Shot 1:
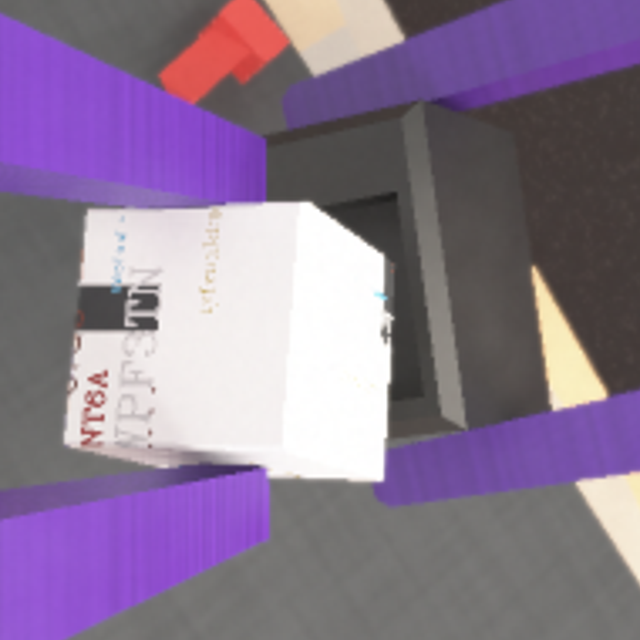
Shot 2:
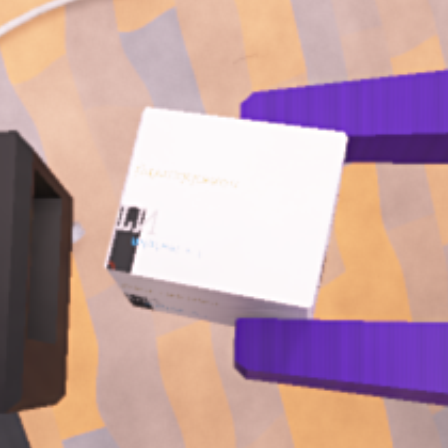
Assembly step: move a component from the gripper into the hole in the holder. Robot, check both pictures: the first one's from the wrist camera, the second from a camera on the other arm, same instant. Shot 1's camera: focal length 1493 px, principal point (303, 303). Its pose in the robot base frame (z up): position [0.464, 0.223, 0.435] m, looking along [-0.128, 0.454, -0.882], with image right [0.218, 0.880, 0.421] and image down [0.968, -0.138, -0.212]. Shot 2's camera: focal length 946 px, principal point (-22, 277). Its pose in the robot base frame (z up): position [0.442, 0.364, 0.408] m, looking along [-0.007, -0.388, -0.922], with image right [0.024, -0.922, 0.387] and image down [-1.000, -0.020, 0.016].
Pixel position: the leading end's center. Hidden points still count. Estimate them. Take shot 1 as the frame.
(289, 370)

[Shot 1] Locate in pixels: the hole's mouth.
(317, 309)

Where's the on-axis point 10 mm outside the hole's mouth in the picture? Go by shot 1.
(277, 307)

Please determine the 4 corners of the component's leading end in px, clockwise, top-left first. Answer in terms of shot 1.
(206, 273), (392, 269), (380, 476), (189, 469)

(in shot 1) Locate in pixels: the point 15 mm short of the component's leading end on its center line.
(230, 345)

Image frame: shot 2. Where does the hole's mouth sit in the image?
(46, 262)

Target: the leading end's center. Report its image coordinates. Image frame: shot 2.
(136, 212)

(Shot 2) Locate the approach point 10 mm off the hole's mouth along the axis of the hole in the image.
(114, 264)

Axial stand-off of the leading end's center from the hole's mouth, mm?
13.0 mm

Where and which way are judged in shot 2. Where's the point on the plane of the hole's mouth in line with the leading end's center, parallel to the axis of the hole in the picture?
(45, 212)

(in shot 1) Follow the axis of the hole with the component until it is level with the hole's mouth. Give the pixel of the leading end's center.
(341, 368)

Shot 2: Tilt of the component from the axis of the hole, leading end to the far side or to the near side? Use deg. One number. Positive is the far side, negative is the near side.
7.0

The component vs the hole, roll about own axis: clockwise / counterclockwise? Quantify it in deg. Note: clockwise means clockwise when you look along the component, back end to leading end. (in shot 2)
7.7° clockwise

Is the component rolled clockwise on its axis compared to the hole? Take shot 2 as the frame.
Yes

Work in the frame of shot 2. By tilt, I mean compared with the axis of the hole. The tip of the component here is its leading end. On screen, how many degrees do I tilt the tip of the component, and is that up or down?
9.1°, down

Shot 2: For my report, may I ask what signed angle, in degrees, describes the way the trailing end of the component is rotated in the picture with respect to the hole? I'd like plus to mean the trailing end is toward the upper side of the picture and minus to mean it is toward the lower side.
-9.1°

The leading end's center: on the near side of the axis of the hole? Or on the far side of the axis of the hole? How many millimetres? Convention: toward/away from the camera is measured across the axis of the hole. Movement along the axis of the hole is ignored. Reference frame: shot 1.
3.0 mm to the near side
